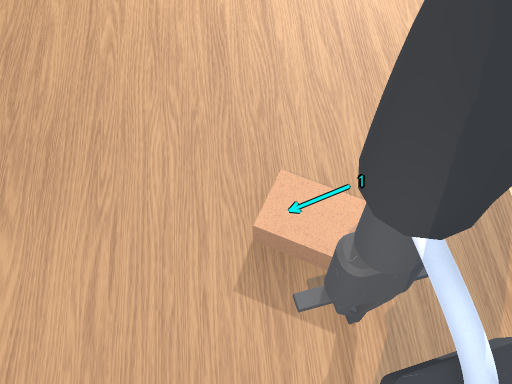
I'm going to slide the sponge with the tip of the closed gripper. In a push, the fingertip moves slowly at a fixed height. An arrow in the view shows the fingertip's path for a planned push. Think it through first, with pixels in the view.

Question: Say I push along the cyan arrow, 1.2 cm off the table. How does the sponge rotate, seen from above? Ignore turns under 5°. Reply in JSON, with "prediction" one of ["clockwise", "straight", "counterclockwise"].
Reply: Center of mass: [318, 224]
Path: [348, 186] to [290, 210]
Looking along the push, its line passes 2.2 cm right of the center of mass.
Pushing on the right turns it counterclockwise.
Answer: {"prediction": "counterclockwise"}
